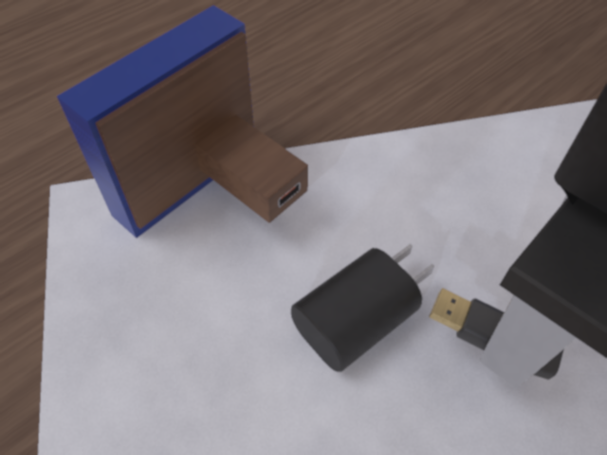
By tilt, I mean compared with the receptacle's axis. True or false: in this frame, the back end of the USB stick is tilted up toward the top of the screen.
True

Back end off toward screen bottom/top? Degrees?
Toward screen top, 10.1°

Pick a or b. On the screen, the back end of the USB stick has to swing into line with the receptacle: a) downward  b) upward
a

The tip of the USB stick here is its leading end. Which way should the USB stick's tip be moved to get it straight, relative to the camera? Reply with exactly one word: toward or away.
away

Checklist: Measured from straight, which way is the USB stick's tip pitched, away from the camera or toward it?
The tip is pitched 14.2° toward the camera.
